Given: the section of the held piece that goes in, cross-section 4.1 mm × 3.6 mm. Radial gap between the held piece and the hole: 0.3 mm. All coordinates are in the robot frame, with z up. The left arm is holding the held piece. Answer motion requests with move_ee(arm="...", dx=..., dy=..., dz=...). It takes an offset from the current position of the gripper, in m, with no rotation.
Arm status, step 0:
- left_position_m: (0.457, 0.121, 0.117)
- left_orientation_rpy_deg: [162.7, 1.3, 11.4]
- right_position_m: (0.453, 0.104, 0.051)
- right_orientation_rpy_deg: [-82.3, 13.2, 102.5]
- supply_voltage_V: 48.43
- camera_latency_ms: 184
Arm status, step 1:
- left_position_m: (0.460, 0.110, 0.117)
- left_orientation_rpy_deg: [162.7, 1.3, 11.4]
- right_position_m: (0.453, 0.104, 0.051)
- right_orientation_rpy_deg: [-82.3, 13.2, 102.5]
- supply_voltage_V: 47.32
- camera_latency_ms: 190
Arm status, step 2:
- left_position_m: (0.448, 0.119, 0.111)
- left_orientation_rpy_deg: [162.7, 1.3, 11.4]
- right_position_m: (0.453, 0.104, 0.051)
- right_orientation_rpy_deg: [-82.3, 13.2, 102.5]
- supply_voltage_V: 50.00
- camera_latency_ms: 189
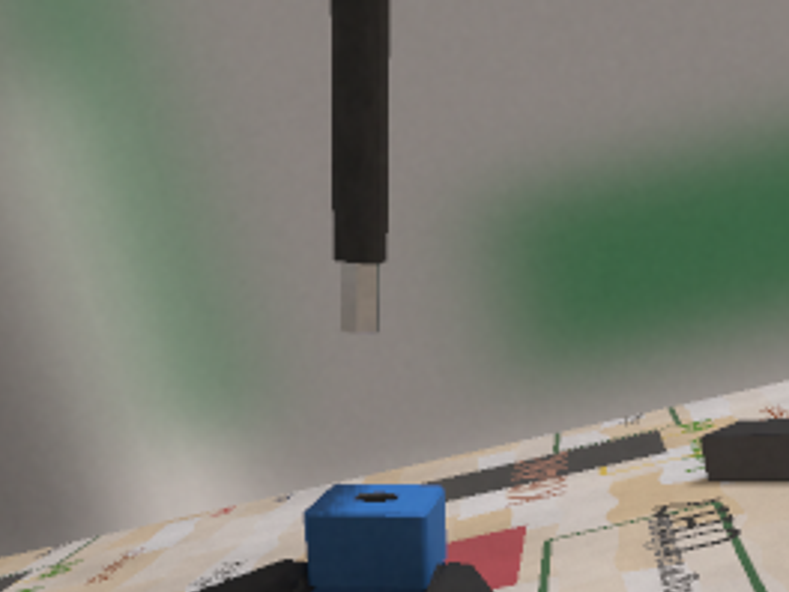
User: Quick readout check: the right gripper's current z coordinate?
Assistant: 0.051
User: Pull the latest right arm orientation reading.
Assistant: [-82.3, 13.2, 102.5]
